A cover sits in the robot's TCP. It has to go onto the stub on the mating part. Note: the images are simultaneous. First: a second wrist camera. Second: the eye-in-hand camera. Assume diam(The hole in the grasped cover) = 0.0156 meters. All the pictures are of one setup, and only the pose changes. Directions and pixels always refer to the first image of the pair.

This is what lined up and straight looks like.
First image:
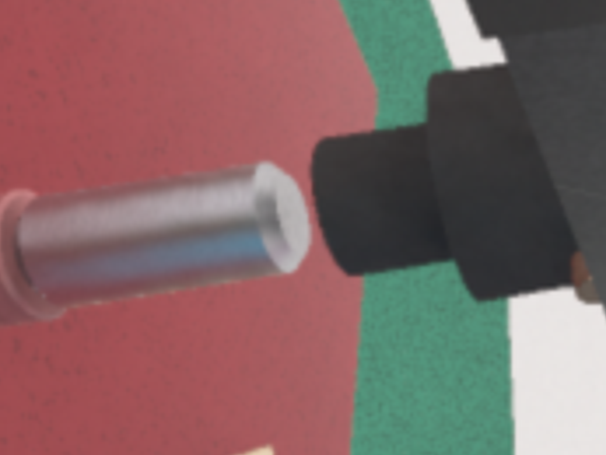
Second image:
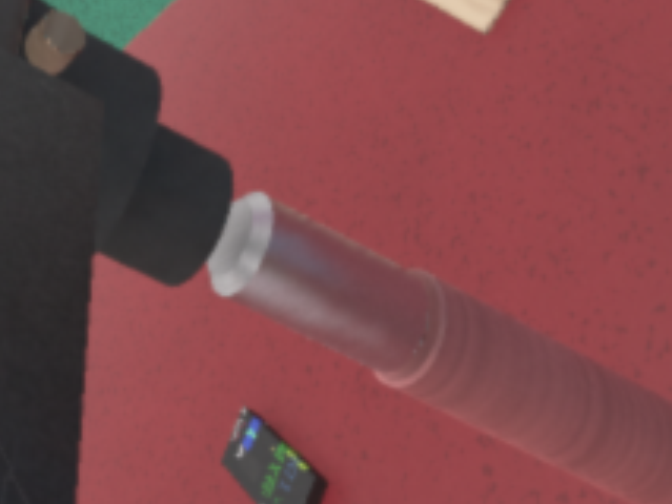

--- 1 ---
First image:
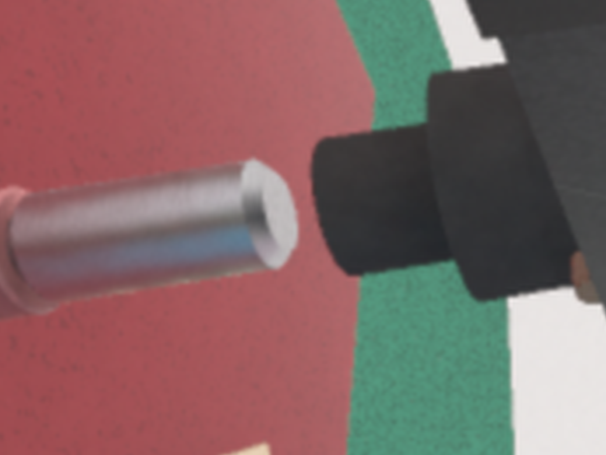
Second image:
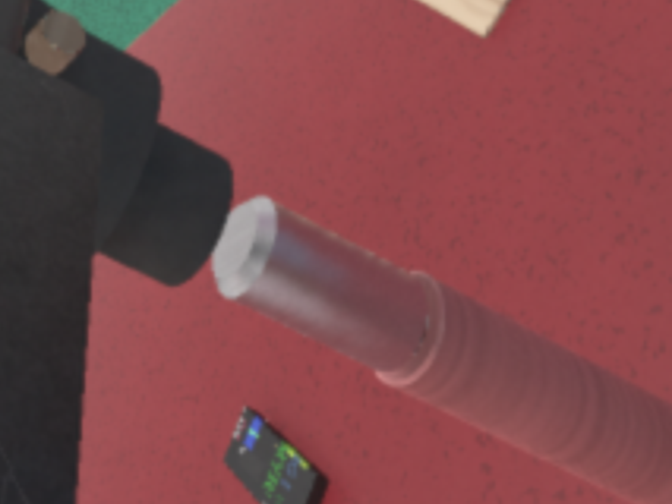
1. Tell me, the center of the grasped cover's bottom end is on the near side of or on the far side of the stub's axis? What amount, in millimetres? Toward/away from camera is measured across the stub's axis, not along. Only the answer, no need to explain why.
3.2 mm to the near side
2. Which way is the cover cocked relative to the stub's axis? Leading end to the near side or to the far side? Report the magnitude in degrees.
0°
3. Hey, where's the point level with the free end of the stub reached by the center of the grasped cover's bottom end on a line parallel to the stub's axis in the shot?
[273, 218]
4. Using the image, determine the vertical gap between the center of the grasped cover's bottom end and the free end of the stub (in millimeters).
8.5

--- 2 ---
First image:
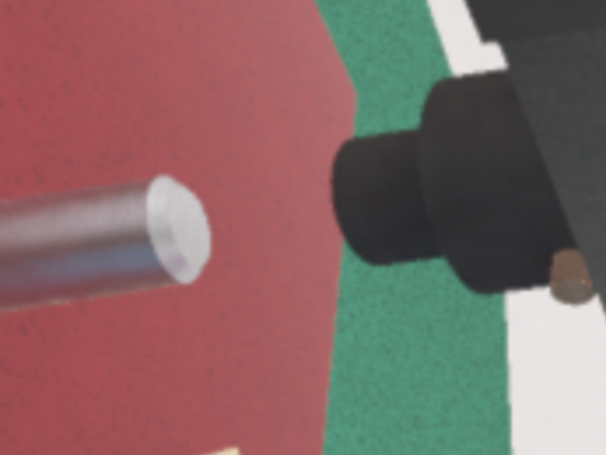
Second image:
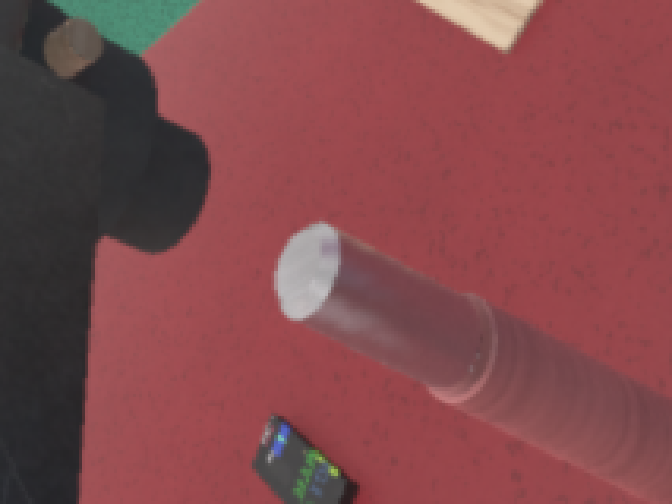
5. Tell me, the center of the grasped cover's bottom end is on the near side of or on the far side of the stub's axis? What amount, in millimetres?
4.2 mm to the far side
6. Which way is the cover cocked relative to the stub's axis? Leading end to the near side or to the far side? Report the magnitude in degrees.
13° to the far side
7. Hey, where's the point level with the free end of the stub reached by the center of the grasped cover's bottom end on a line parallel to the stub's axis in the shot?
[204, 228]
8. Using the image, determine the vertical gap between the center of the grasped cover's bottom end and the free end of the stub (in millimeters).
23.2

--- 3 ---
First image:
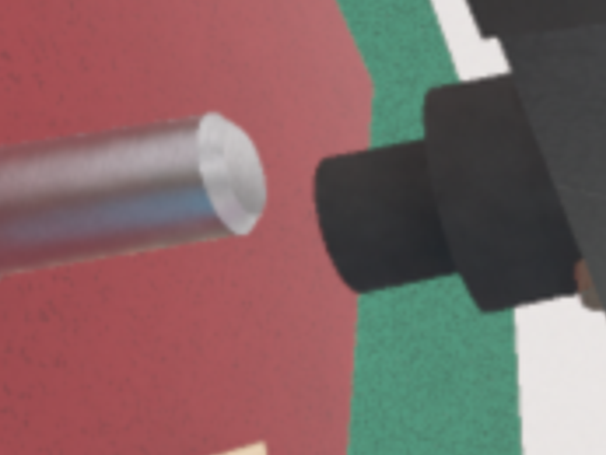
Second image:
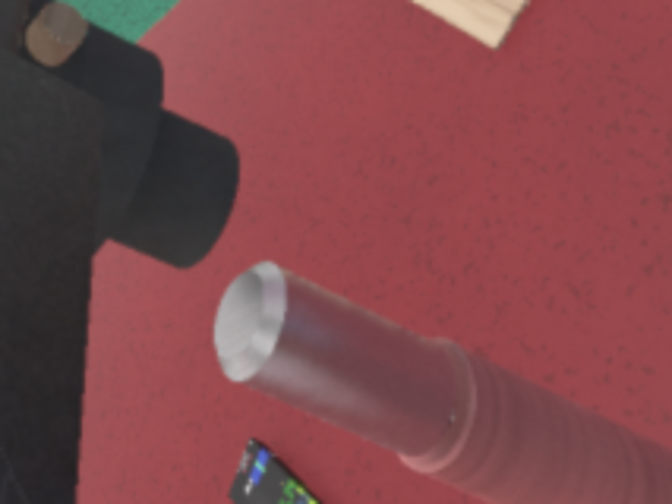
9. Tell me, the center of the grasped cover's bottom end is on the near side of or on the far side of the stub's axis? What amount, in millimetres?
11.3 mm to the far side
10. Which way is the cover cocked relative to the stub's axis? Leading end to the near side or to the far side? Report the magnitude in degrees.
1° to the far side
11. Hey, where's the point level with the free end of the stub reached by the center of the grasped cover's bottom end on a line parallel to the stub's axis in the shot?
[294, 235]
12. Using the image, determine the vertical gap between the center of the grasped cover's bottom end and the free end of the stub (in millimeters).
6.5
